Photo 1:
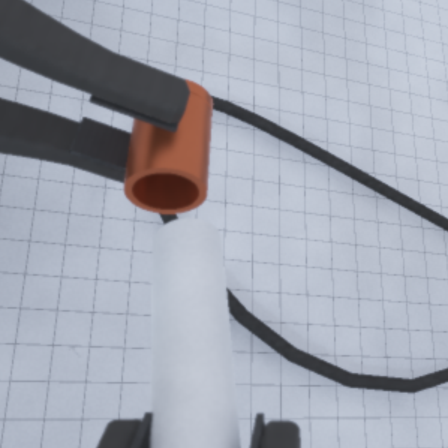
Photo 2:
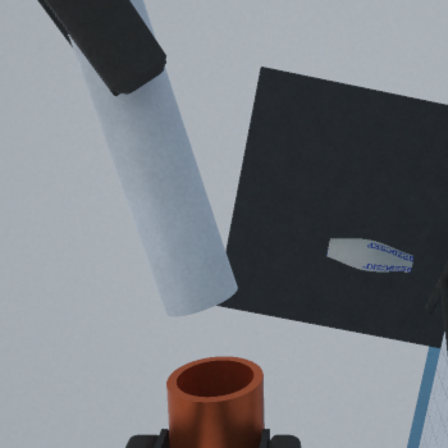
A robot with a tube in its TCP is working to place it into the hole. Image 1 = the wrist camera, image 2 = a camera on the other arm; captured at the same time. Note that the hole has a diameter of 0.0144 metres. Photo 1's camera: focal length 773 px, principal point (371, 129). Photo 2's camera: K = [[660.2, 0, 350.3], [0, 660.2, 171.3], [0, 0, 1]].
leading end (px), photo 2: (201, 299)

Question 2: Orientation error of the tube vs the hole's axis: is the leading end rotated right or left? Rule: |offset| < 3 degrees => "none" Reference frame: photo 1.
left

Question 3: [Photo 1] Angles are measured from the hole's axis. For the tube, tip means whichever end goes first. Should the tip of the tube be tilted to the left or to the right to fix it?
The tip should be tilted to the right.
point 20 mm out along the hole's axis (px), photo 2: (211, 276)
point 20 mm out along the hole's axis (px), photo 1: (157, 273)
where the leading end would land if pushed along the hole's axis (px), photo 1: (191, 189)
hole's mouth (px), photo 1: (165, 192)
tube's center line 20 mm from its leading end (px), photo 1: (190, 318)

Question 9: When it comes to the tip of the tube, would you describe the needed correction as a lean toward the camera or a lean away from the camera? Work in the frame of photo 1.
Toward
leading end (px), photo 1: (187, 243)

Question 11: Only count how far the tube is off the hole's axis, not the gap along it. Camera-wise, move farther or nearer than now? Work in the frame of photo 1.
Farther

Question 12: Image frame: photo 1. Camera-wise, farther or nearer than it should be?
Nearer
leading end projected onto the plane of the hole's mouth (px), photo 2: (204, 366)
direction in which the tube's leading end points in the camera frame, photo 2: [0.27, 0.95, 0.16]
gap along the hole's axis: 14 mm
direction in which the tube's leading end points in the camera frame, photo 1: [-0.22, -0.59, 0.78]
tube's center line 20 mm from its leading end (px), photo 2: (168, 202)

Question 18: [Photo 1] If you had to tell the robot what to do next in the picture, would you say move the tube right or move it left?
I'd say move it left.
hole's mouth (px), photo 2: (215, 377)
